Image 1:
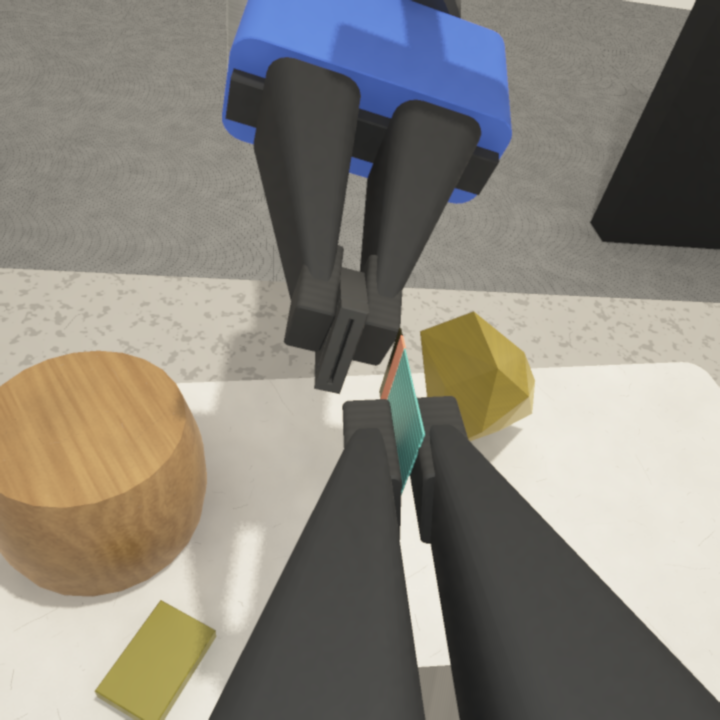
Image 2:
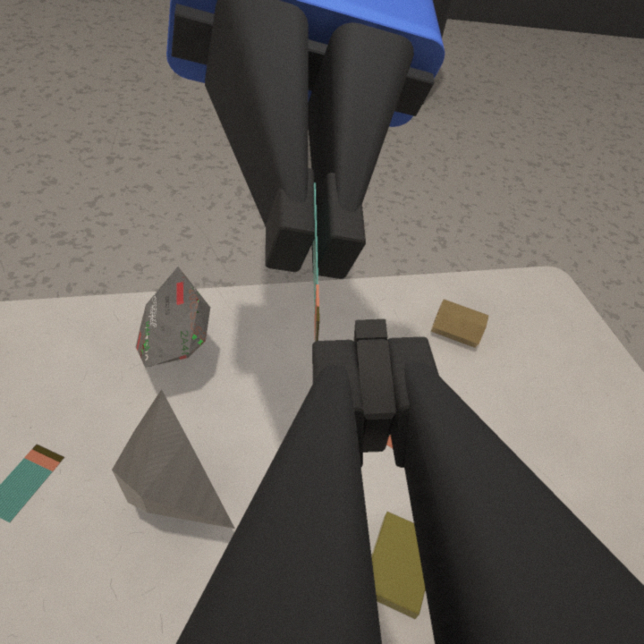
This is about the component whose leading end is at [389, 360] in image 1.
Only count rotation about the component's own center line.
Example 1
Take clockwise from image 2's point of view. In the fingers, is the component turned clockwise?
No
